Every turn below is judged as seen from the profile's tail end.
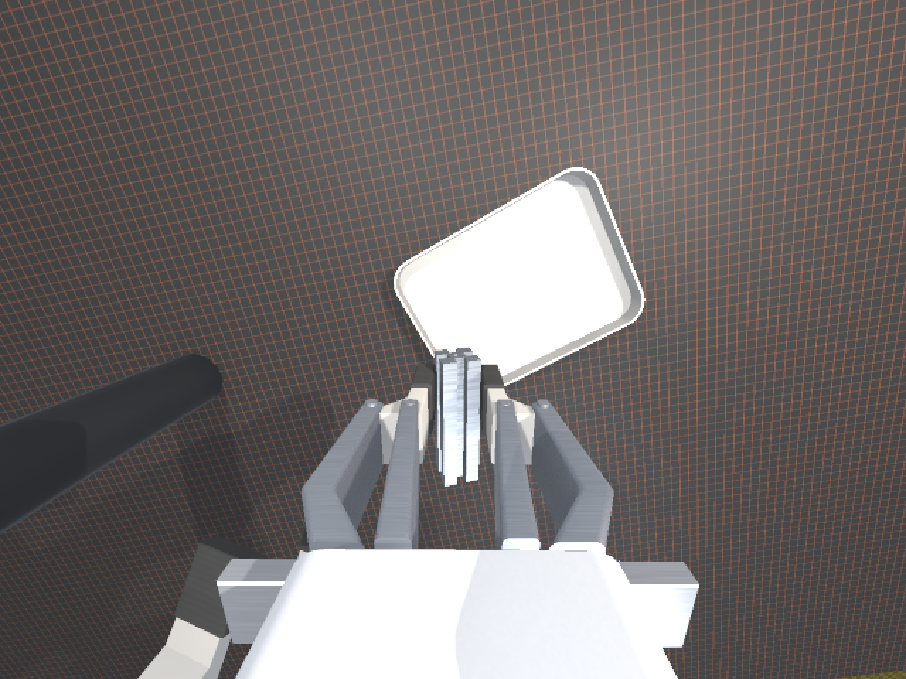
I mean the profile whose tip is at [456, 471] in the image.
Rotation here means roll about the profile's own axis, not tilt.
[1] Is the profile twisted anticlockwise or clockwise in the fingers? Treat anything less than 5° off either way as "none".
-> anticlockwise
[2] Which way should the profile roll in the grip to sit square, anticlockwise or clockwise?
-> clockwise
